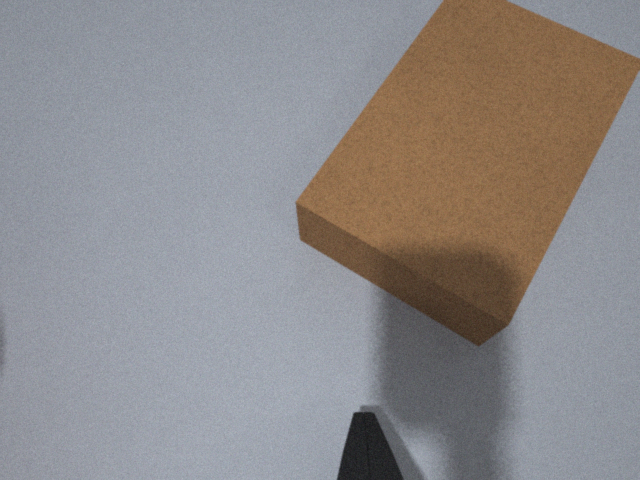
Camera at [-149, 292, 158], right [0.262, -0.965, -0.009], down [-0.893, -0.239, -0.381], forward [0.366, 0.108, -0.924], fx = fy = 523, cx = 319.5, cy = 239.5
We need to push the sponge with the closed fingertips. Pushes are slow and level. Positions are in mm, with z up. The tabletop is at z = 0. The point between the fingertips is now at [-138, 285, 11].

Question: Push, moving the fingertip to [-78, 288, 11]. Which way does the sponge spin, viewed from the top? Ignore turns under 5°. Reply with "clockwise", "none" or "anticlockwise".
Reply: clockwise

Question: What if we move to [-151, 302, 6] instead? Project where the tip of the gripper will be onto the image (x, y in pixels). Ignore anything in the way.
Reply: [286, 453]
